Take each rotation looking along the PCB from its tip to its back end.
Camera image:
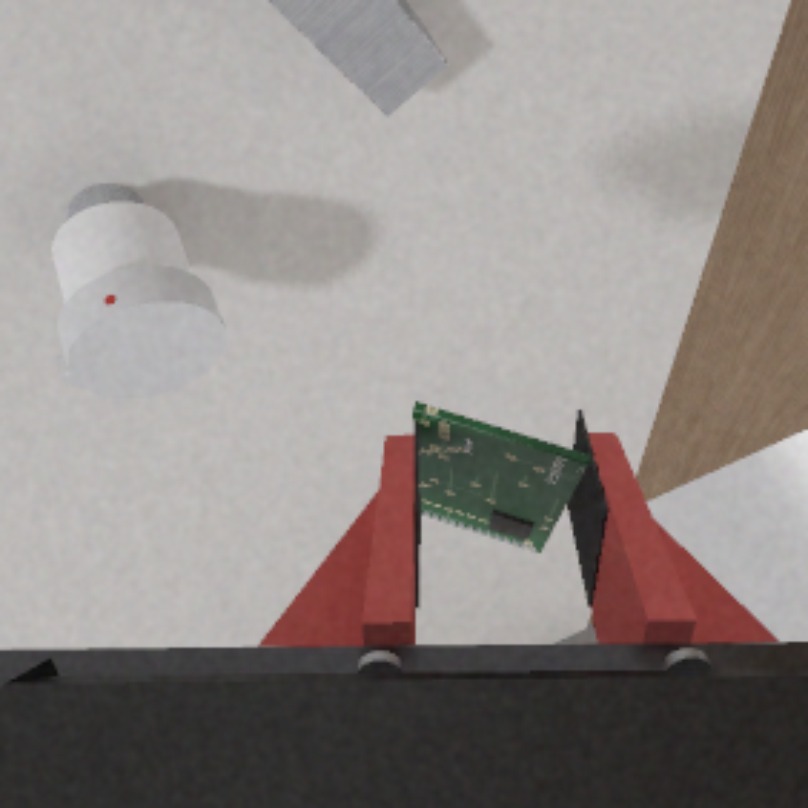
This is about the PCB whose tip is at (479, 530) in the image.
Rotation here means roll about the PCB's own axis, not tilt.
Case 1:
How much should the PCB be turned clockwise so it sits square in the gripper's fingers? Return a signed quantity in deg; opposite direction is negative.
19.1
